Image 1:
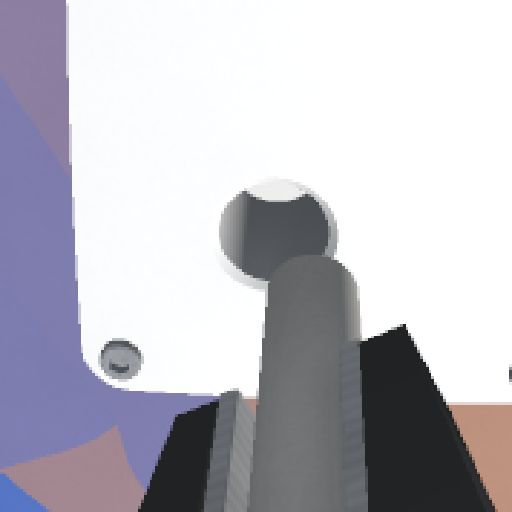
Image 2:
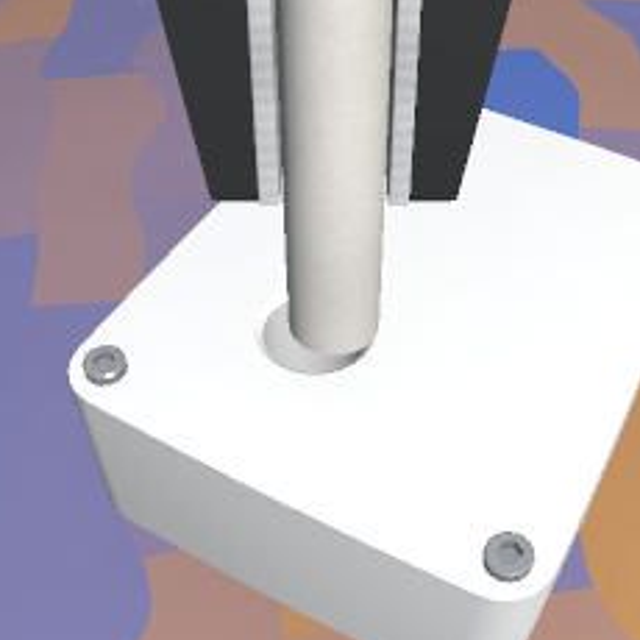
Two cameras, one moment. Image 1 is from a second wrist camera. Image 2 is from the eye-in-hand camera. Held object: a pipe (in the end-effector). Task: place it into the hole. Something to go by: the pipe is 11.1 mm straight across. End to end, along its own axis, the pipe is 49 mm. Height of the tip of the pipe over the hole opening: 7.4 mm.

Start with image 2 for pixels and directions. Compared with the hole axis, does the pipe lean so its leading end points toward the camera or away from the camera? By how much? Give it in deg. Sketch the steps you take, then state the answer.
Leading end at (333, 321)
30 mm back along its center line: (333, 115)
If it were straight, that would be at (333, 121)
The difference has a component of 5.7 px away from the camera
At about 5.72 px/mm, that's 5.7 / 5.72 = 1.0 mm
Its back end leans asin(1.0 / 30) = 2° that way, so its leading end points toward the camera
Final answer: Toward, 2 deg

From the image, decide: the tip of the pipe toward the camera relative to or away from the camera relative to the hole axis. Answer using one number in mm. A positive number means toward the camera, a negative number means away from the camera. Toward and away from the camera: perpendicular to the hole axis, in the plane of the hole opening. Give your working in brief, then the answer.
Image 2: leading end at (333, 321), hole at (315, 327)
Image 1: leading end at (312, 295), hole at (273, 236)
Let g be the gap along the axis, d the offset away from image 2's camera, and s the offset to the right in image 2
s ≈ 2.4 mm
In image 2 it looks 0.6 mm out along the axis: 0.67 g + 0.74 d - 0.01 s = 0.6
In image 1 it looks 6.8 mm out along the axis: 0.47 g - 0.76 d - 0.45 s = 6.8
Solving: g = 7.4 mm, d = -5.8 mm
Final answer: 5.8

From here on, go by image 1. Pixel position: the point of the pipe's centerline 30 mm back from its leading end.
(312, 450)

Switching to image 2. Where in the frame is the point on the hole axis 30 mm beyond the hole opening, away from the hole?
(311, 145)

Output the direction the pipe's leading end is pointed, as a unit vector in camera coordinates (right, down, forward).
[0.00, 0.73, 0.69]

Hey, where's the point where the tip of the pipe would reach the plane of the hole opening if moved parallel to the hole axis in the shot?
(333, 360)

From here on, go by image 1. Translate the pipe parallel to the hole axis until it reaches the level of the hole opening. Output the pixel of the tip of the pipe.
(311, 265)

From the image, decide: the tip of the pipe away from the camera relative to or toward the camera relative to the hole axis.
Away

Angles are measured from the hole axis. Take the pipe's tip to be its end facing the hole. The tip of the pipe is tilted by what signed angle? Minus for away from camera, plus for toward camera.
-2°

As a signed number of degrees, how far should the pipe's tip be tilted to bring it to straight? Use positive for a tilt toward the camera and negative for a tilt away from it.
+2°

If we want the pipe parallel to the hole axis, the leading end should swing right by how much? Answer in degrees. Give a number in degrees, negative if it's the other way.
-1
